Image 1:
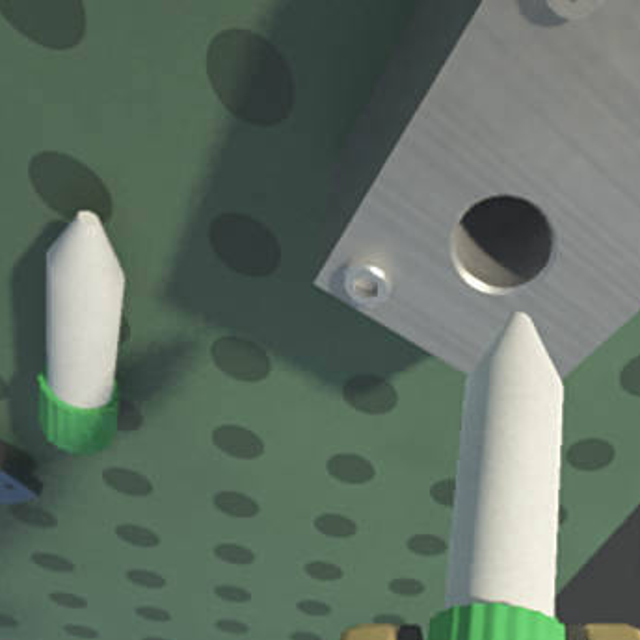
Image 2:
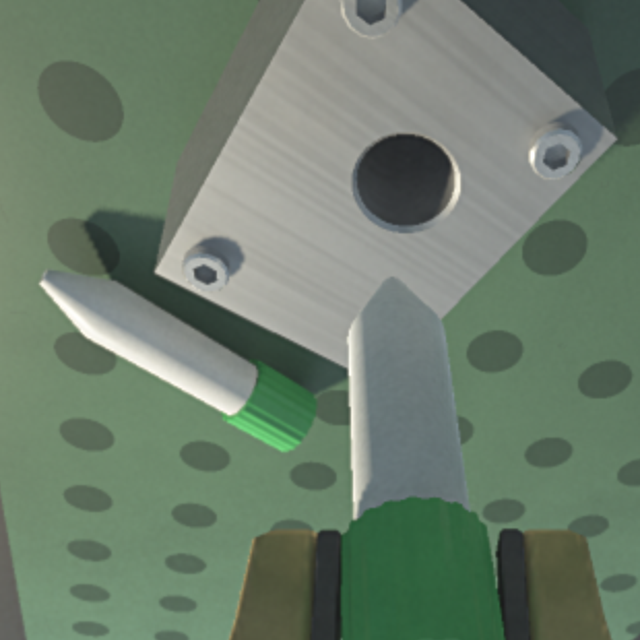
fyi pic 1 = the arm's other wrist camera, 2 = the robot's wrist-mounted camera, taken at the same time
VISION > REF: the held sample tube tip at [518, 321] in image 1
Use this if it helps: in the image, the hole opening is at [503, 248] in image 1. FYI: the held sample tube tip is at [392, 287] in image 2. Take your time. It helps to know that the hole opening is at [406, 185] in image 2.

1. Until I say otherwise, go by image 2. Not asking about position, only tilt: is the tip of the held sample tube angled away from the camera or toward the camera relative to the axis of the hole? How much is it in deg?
Away, 5.0°

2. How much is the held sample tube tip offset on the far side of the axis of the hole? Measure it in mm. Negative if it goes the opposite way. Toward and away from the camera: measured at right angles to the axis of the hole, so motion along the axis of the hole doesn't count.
+3

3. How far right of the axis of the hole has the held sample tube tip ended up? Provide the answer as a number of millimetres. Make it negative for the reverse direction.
-2

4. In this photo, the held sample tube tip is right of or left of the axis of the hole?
Left

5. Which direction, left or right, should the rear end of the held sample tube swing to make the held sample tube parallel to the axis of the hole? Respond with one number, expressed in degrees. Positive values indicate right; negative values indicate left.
-2.4
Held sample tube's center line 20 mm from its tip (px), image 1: [508, 463]
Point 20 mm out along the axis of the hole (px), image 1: [500, 360]
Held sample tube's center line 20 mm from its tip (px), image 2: [402, 398]
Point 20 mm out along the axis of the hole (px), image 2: [410, 290]
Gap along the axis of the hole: 16 mm
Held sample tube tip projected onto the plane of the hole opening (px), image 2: [390, 203]
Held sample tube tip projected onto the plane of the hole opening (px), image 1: [519, 230]

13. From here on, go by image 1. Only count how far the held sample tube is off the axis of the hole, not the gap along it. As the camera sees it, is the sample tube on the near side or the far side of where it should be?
the near side

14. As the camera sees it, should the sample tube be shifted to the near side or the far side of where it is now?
the far side
